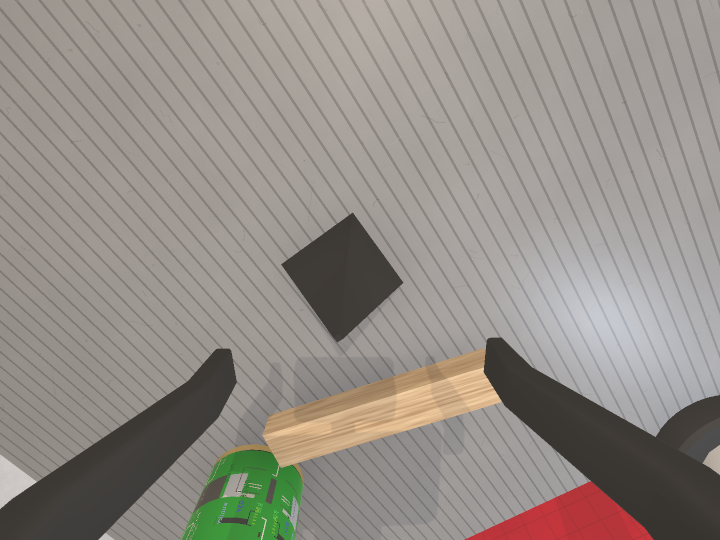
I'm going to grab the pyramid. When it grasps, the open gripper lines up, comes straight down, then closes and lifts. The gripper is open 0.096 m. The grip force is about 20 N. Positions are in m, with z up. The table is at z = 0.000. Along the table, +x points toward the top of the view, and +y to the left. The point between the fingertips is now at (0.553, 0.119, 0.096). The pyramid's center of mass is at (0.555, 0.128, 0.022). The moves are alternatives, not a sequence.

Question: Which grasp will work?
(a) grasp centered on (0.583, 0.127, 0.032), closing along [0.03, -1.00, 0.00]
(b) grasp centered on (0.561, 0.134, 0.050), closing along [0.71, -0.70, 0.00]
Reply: (b)

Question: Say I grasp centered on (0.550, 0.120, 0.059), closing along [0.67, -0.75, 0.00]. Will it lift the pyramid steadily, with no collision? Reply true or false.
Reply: true

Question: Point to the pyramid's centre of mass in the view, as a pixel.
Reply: (342, 285)
